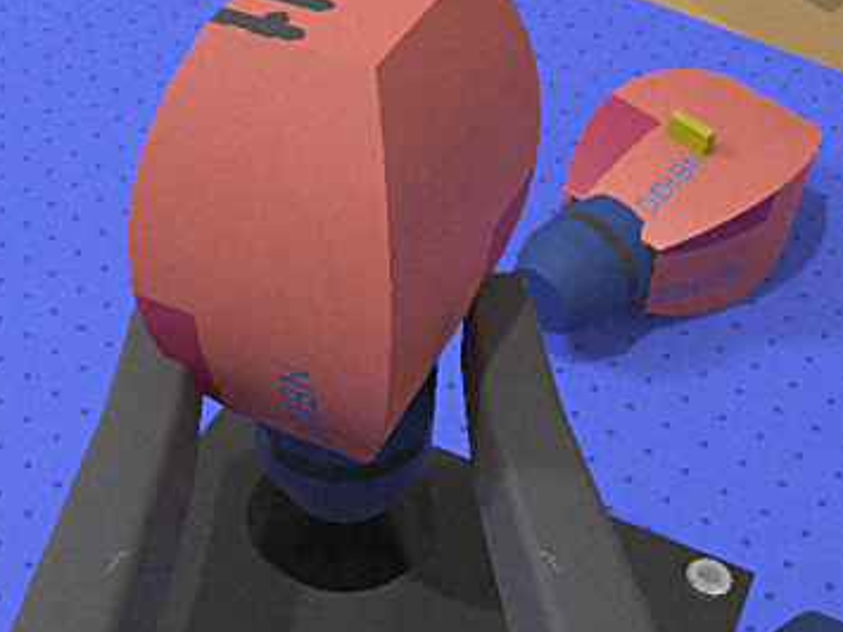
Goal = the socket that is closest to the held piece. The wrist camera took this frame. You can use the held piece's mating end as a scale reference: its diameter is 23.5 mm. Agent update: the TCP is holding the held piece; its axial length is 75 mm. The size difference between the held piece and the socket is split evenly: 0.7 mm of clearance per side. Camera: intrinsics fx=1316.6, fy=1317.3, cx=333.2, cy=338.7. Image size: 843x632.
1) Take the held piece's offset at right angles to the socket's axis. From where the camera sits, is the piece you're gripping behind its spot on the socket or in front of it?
Behind
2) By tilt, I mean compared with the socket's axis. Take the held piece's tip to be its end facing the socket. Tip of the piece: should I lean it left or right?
Left.
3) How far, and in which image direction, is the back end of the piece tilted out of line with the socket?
2° to the left
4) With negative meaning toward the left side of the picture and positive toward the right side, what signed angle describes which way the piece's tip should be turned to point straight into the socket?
-2°
